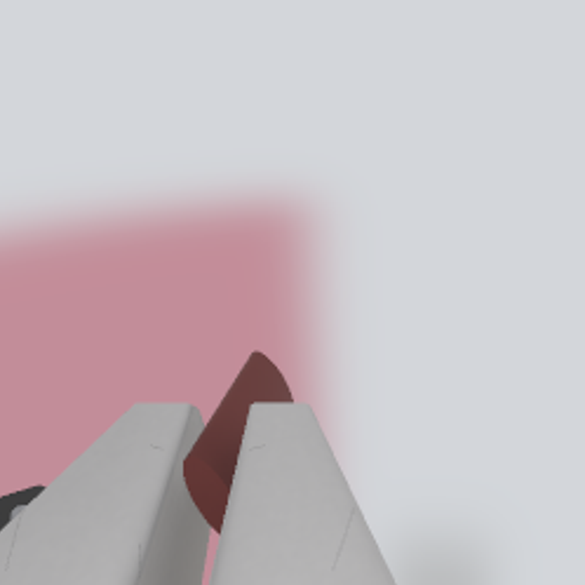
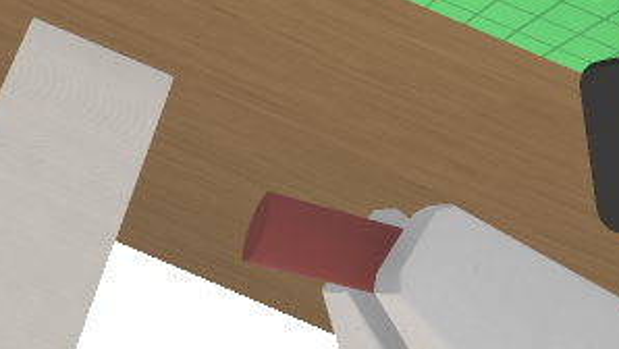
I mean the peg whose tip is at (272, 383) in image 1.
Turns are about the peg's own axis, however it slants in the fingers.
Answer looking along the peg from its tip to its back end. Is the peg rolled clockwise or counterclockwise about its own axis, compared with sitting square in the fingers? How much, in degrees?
Clockwise, 28.1°

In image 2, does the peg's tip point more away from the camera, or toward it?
Toward

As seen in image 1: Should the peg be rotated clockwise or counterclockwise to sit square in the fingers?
Clockwise

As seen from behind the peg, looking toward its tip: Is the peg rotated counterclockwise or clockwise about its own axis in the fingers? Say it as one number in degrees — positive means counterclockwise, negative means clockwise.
28.1

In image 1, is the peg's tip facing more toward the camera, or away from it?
Away
